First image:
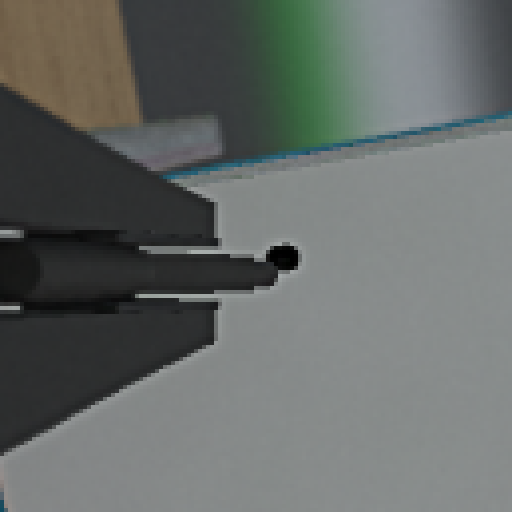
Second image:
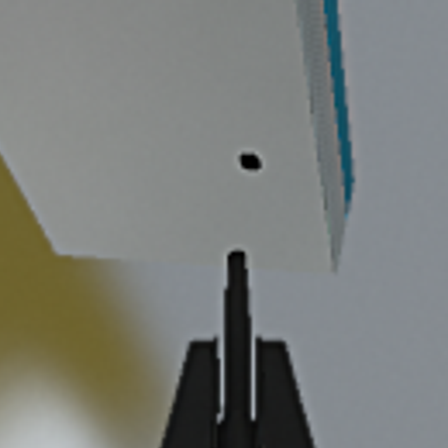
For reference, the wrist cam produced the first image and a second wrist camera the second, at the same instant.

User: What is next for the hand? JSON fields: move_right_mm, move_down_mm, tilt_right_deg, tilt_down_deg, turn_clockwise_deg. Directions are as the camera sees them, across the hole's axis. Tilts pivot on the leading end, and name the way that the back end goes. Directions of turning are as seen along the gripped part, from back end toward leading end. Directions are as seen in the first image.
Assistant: {"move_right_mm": 0.4, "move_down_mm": 1.6, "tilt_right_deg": 16, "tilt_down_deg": 10, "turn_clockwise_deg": -8}
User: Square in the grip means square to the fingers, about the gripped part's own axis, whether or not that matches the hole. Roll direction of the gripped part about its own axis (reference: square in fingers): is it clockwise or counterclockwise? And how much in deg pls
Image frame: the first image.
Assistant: Hard to tell from this view: somewhere between 22° clockwise and 8° counterclockwise. A closer look or another angle would help.
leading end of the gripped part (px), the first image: [262, 274]
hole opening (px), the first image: [282, 258]
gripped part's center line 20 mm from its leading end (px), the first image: [178, 272]
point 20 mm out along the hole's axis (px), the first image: [263, 292]
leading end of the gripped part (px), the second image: [237, 258]
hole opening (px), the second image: [250, 161]
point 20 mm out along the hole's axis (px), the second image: [224, 268]
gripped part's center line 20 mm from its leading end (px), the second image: [237, 357]
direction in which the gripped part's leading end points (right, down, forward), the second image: [0.02, -0.74, 0.67]
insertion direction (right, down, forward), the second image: [0.21, -0.88, 0.43]
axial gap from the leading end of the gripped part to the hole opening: 1.81 cm
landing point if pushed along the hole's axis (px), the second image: [260, 161]
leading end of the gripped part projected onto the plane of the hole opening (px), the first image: [279, 245]
